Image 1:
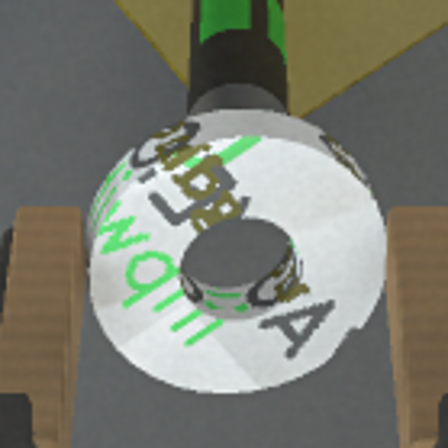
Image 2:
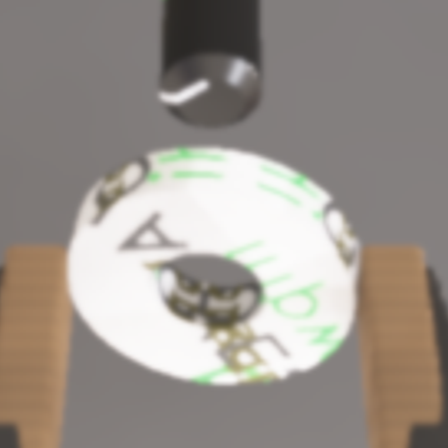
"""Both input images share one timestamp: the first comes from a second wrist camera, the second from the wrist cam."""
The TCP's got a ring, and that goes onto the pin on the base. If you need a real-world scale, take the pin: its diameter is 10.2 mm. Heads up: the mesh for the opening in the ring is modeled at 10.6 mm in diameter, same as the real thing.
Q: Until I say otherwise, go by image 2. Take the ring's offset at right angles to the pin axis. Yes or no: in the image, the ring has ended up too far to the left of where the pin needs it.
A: No
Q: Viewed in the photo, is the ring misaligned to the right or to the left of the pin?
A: Right
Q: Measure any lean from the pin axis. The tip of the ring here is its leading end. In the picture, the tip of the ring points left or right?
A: right
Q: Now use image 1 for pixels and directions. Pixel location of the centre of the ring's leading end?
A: (231, 237)
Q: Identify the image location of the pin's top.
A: (238, 137)
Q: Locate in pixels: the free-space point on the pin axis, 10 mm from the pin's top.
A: (238, 188)
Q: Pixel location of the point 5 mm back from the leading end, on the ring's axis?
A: (239, 267)
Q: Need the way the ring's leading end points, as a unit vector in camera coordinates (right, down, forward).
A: [-0.14, -0.48, 0.87]
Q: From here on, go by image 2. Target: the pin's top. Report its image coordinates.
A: (211, 103)
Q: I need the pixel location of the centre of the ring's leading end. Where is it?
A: (217, 248)
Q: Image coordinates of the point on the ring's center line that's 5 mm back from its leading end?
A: (210, 288)
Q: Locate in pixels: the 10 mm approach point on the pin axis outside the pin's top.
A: (211, 175)
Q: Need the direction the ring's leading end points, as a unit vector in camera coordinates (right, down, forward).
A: [0.14, -0.71, 0.69]
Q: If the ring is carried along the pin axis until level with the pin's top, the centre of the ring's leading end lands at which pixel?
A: (217, 104)
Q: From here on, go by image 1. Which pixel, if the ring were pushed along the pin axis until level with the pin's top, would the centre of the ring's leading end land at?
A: (231, 135)
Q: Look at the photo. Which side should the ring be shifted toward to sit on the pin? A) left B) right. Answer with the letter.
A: B
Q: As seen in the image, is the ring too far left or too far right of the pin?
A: Too far left
